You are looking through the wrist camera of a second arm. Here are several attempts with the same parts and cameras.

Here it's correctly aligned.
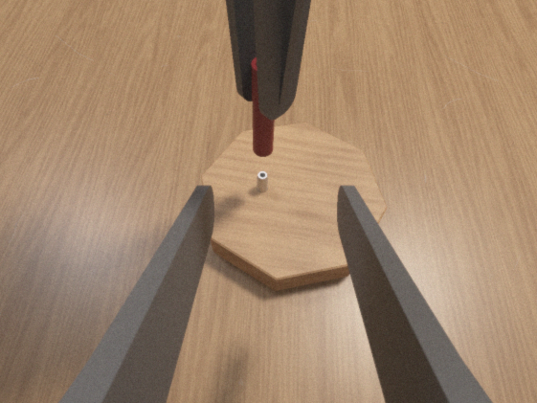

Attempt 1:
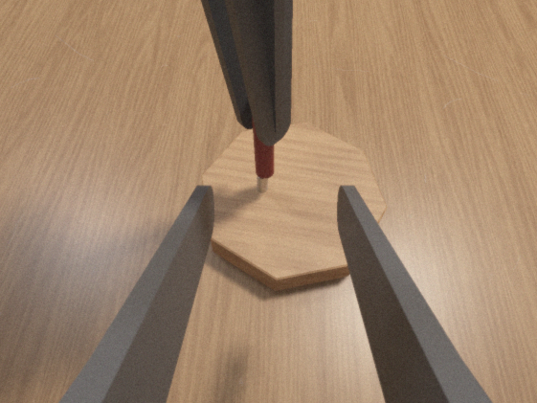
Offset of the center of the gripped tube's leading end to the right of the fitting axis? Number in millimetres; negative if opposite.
1.3
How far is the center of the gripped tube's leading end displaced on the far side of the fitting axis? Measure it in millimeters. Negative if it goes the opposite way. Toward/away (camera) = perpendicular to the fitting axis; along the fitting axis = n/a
0.0

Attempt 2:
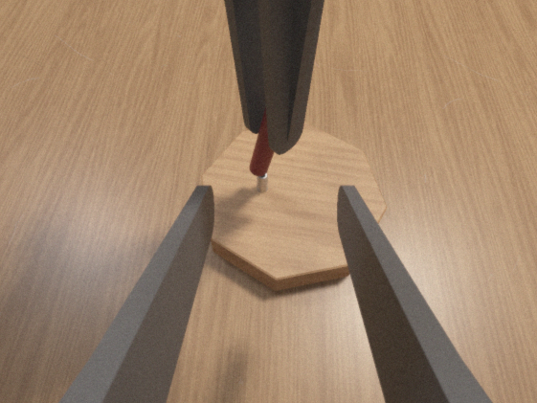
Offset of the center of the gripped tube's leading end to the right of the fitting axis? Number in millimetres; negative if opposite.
-2.2
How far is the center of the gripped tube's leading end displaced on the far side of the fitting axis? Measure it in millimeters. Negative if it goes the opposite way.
0.4

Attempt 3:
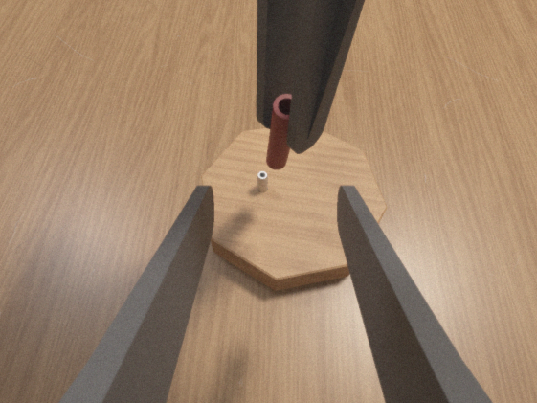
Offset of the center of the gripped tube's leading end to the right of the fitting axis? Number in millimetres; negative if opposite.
6.8
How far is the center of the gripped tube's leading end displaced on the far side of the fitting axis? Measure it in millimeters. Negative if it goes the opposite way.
-8.0

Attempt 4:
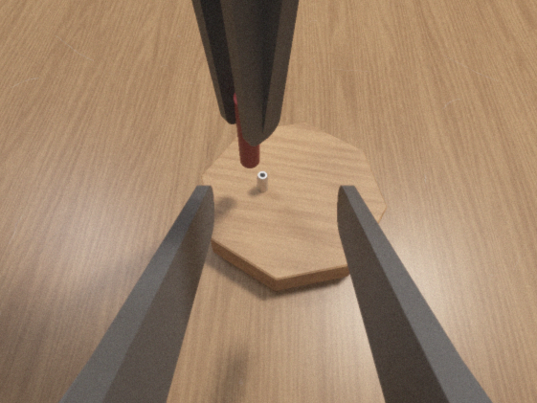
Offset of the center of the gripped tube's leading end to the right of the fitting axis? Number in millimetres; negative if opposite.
-6.6
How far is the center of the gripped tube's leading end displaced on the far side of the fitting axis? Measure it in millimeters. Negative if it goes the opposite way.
-2.3

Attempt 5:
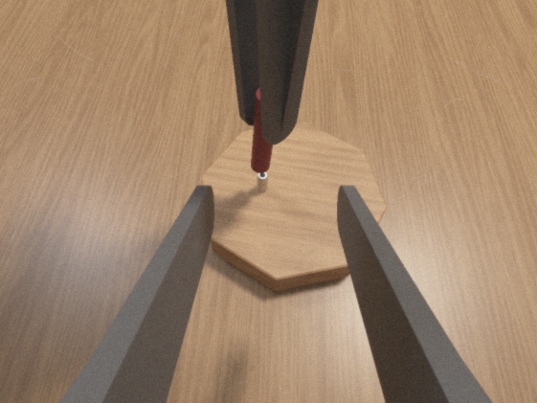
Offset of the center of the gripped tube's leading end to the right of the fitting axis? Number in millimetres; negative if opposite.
-1.3
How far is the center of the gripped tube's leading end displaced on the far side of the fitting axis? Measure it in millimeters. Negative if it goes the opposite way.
-1.1

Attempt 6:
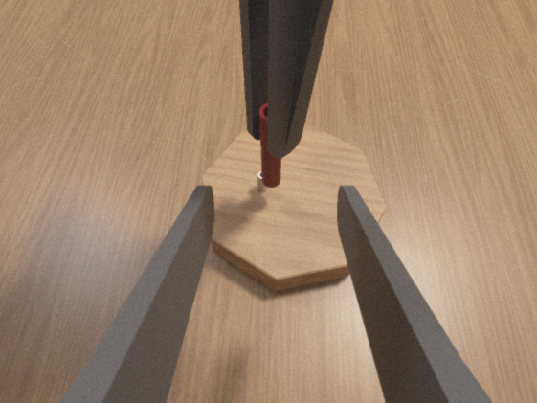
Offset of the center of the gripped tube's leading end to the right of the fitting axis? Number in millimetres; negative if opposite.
4.8
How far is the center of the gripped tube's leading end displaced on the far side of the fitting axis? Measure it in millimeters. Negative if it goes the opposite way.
-5.3

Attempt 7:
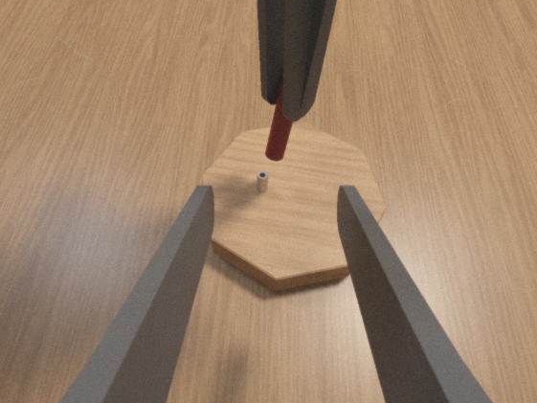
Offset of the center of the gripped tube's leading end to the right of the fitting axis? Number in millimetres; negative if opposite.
5.9
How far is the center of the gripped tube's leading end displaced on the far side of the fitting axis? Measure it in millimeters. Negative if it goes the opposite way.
5.8
